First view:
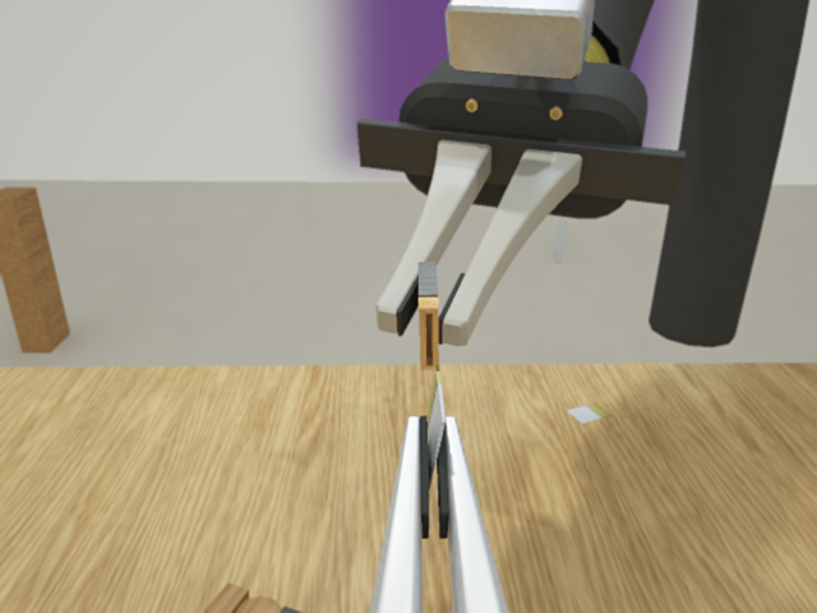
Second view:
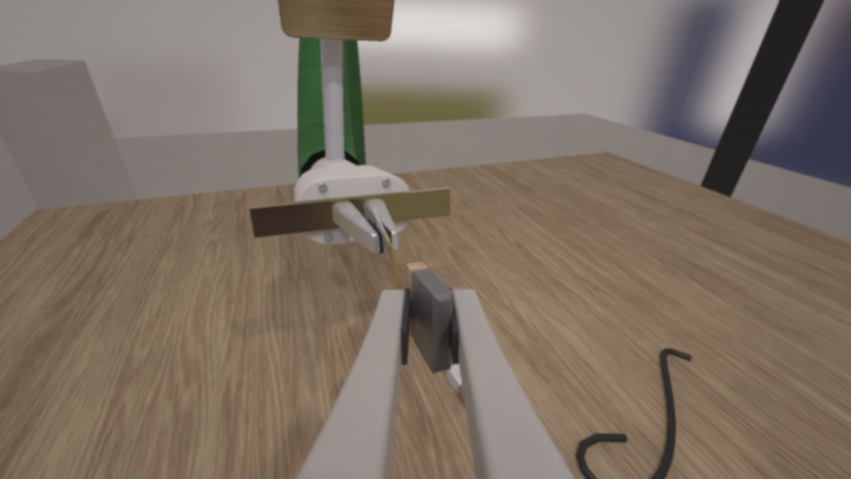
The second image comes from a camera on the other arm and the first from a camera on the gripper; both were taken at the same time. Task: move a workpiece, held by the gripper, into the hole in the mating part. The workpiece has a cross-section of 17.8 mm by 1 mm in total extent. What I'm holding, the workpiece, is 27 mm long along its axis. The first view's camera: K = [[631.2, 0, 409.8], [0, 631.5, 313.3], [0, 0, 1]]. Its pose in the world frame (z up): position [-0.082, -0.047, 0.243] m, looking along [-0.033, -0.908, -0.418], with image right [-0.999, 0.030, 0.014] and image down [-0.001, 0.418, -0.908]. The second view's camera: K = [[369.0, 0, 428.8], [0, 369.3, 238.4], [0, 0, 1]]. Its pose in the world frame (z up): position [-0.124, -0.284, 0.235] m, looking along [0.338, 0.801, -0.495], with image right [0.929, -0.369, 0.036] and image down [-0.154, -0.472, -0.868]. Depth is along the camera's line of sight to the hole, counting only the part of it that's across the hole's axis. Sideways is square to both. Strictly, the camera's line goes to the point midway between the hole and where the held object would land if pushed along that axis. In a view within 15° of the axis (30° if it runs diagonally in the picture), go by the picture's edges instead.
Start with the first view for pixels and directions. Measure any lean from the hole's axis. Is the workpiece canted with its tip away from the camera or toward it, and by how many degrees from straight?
Tip away from the camera, 18°
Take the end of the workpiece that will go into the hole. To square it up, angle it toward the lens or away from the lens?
Toward the lens
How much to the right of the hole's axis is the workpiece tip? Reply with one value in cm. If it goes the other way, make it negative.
-0.03
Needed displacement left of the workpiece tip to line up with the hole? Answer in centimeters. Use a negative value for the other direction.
-0.03
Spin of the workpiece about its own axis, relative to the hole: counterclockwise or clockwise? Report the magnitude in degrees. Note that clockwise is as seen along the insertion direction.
Clockwise, 12 deg
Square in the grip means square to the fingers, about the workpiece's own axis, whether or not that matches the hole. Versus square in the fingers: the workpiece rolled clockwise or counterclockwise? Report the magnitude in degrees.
Clockwise, 10 deg
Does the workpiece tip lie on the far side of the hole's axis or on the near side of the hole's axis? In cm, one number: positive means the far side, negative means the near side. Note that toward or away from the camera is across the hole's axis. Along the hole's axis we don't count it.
-0.14
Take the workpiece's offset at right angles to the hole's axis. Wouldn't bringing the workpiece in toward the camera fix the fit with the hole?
No
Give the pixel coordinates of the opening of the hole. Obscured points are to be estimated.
(429,340)
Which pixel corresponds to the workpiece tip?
(430,397)
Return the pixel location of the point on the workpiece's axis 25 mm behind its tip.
(434,453)
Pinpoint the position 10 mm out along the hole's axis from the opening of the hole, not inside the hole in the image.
(430,365)
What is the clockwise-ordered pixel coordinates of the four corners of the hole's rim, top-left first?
(425,314), (432,314), (432,365), (426,365)
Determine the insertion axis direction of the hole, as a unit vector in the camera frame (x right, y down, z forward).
[0.00, -0.61, 0.79]
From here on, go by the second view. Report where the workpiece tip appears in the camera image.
(395,266)
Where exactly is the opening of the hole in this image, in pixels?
(414,296)
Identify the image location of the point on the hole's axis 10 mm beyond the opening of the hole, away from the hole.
(405,283)
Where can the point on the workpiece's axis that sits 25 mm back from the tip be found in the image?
(378,229)
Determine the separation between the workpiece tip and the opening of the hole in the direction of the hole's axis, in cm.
2.31 cm
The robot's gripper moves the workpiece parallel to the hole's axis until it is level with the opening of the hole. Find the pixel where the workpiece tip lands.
(415,291)
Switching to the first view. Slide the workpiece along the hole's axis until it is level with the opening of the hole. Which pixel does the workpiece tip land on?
(428,336)
